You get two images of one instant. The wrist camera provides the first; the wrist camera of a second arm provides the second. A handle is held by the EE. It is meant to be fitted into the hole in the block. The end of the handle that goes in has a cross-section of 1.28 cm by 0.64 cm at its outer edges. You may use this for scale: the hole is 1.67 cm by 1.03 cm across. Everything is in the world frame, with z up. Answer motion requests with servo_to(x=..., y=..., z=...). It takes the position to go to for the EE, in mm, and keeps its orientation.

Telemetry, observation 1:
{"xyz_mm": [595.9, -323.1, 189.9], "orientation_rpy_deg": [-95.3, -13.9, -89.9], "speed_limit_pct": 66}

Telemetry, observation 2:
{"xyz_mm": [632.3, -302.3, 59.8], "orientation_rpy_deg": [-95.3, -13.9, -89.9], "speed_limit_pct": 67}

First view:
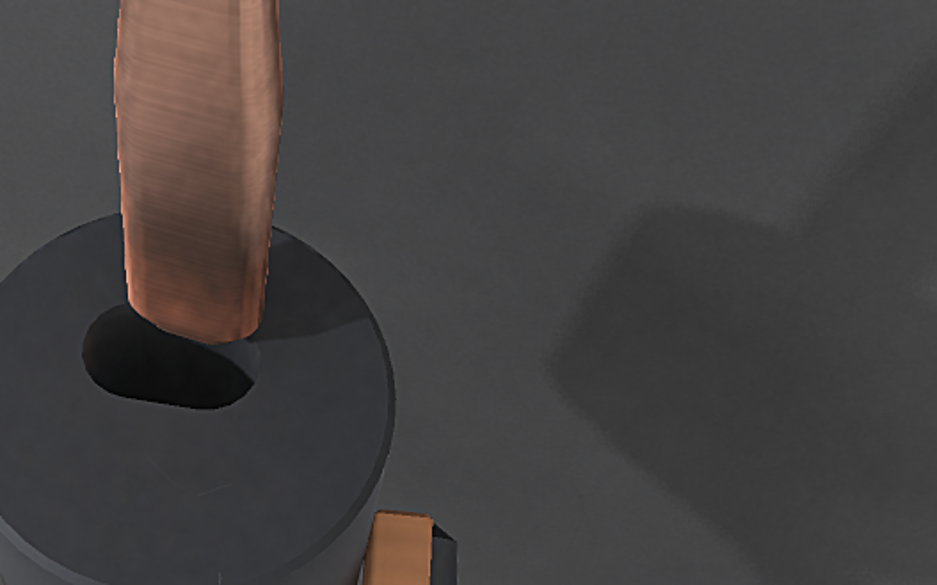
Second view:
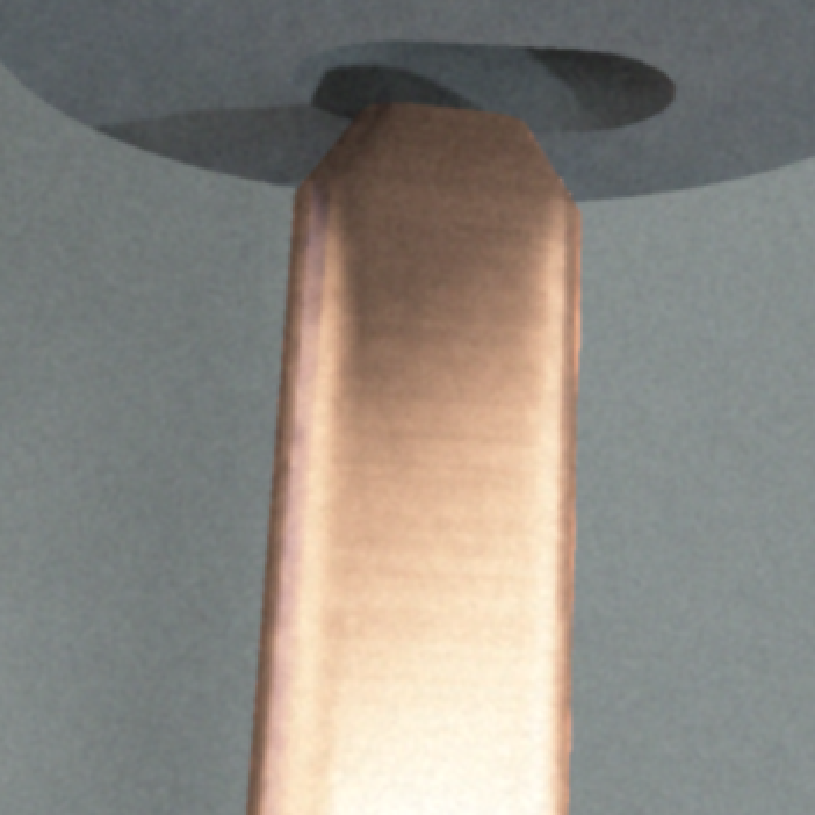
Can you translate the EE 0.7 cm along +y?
servo_to(x=632.3, y=-295.3, z=59.8)
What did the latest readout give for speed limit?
67%
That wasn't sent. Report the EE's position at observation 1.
[595.9, -323.1, 189.9]
